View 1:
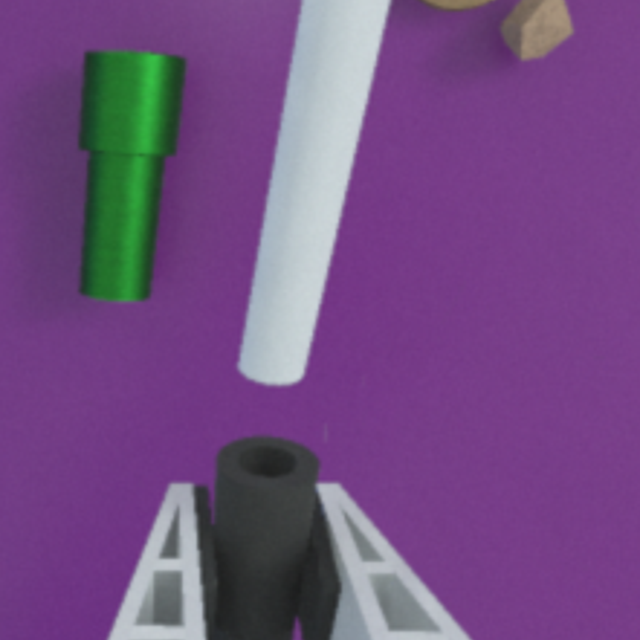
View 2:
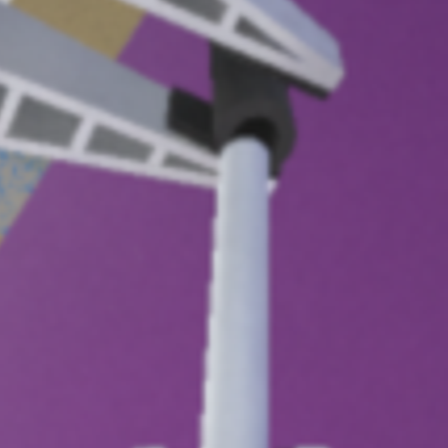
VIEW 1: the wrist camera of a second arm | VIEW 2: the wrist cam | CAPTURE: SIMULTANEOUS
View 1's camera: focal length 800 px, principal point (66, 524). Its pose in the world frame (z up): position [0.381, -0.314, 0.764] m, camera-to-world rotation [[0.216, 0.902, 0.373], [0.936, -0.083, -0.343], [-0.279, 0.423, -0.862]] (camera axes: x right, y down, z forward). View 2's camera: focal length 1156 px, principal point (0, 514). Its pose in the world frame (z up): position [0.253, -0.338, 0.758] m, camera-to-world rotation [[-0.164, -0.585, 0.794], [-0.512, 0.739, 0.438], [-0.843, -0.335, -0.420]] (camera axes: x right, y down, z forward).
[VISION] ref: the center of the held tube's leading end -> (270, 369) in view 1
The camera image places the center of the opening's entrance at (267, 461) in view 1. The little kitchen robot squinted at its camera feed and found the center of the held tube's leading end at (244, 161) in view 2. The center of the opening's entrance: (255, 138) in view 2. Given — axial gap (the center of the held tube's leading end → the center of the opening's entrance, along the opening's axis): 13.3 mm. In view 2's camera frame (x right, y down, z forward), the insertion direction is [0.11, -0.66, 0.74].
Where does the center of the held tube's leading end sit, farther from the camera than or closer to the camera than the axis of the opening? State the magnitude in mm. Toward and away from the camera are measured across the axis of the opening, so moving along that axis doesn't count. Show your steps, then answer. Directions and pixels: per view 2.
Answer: View 2: leading end at (244, 161), opening at (255, 138)
View 1: leading end at (270, 369), opening at (267, 461)
Let g be the gap along the axis, d the offset away from view 2's camera, and s the offset to the right in view 2
s ≈ -1.9 mm
In view 2 it looks 2.7 mm out along the axis: 0.41 g + 0.91 d + 0.01 s = 2.7
In view 1 it looks 9.6 mm out along the axis: 0.85 g + 0.38 d + 0.36 s = 9.6
Solving: g = 13.5 mm, d = -3.1 mm
Answer: 3.1 mm closer
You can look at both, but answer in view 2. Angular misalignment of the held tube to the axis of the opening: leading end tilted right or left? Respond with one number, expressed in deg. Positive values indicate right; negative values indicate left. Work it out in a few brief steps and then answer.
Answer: Leading end at (244, 161)
50 mm back along its center line: (236, 389)
If it were straight, that would be at (267, 366)
The difference has a component of 34.3 px left
At about 9.59 px/mm, that's 34.3 / 9.59 = 3.6 mm
Its back end leans asin(3.6 / 50) = 4° that way, so its leading end points right
Answer: 4
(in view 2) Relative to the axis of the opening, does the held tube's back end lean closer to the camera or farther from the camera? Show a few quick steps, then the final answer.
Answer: Leading end at (244, 161)
50 mm back along its center line: (236, 389)
If it were straight, that would be at (267, 366)
The difference has a component of 19.8 px farther from the camera
At about 7.69 px/mm, that's 19.8 / 7.69 = 2.6 mm
Its back end leans asin(2.6 / 50) = 3° that way, so its leading end points closer to the camera
Answer: farther
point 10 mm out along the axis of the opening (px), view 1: (275, 383)
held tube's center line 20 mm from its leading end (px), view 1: (312, 165)
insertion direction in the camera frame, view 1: [0.06, 0.81, 0.59]
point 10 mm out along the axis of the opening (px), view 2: (259, 168)
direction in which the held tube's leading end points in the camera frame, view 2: [0.16, -0.70, 0.69]
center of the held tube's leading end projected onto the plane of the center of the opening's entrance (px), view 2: (239, 122)
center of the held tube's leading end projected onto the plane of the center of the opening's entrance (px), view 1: (259, 476)
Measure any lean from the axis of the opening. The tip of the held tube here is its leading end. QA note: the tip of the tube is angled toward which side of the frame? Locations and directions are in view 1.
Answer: Left
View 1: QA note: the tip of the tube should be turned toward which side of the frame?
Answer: Right
